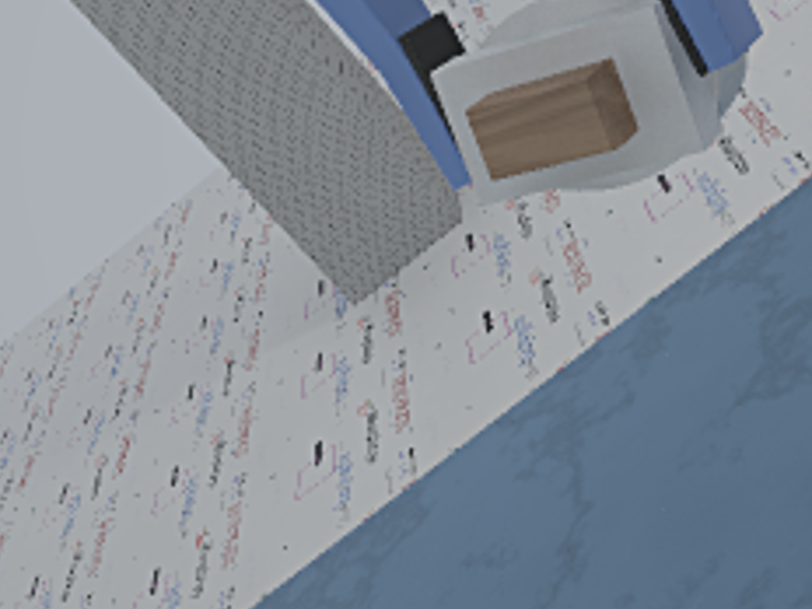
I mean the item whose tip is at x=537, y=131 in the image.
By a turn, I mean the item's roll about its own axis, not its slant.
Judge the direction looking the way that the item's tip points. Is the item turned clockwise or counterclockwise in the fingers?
Counterclockwise
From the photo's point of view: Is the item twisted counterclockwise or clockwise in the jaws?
Clockwise
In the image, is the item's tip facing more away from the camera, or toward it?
Toward
